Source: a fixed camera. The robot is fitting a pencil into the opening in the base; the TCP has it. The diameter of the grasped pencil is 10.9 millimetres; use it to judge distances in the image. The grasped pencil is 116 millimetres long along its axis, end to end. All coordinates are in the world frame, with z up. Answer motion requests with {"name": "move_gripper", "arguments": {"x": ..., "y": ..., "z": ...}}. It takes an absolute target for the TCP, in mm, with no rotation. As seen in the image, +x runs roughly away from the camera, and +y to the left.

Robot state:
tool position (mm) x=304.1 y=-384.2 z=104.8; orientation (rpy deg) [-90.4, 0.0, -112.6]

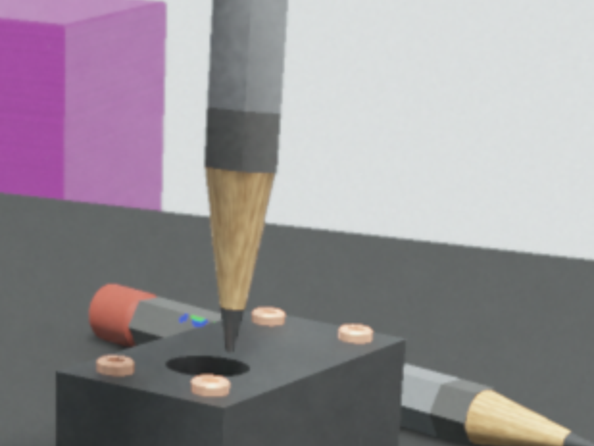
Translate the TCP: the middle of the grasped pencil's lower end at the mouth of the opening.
{"name": "move_gripper", "arguments": {"x": 308.2, "y": -381.3, "z": 101.7}}
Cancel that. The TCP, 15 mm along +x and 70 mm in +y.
{"name": "move_gripper", "arguments": {"x": 319.1, "y": -314.2, "z": 104.8}}
